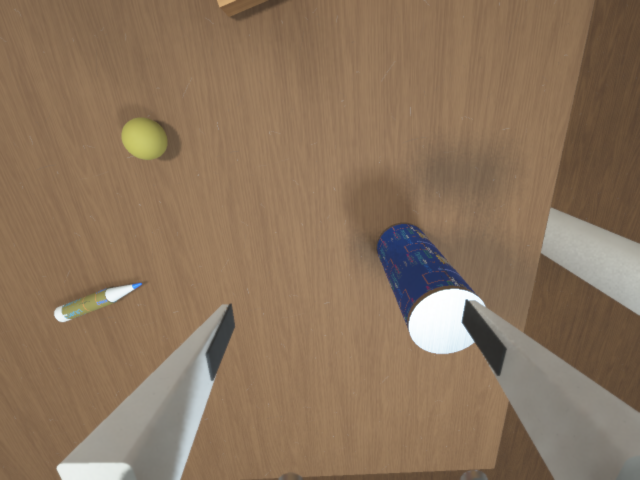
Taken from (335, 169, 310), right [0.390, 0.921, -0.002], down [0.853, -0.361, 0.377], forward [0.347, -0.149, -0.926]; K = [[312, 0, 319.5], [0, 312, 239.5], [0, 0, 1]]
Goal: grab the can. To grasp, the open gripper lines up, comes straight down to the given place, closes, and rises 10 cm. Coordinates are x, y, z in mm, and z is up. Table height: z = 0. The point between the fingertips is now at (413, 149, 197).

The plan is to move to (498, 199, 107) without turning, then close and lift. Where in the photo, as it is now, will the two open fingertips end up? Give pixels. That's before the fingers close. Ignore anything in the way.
(374, 308) and (503, 305)

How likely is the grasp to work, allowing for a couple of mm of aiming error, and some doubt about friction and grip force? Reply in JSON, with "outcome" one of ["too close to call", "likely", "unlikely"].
{"outcome": "likely"}

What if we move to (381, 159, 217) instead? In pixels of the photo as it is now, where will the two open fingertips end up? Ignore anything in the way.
(197, 266) and (495, 260)

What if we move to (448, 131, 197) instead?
(236, 381) and (443, 378)

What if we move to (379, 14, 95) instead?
(90, 257) and (219, 255)

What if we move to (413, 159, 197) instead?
(253, 307) and (485, 303)

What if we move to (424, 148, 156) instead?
(259, 285) and (434, 282)

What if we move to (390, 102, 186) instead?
(124, 294) and (339, 290)

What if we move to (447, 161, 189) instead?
(292, 350) and (496, 347)

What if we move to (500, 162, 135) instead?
(332, 350) and (472, 348)
